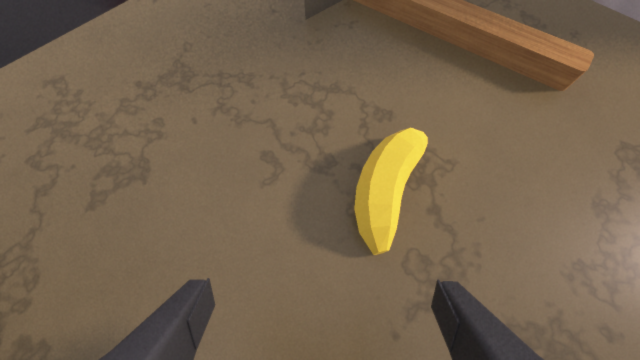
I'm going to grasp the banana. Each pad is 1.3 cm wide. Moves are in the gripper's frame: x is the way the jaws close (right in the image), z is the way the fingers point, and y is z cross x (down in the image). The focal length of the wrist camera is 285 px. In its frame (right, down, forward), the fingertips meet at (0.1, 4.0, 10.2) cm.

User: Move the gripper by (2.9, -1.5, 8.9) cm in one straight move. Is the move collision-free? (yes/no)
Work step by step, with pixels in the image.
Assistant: Path of the gripper's tip: (322, 292) to (369, 160)
Height above the table: 7.6 cm to 3.0 cm
Nothing is in the way.
Answer: yes

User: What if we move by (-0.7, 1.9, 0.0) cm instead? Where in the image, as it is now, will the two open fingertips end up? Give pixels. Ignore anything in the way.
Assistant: (201, 327) and (405, 329)
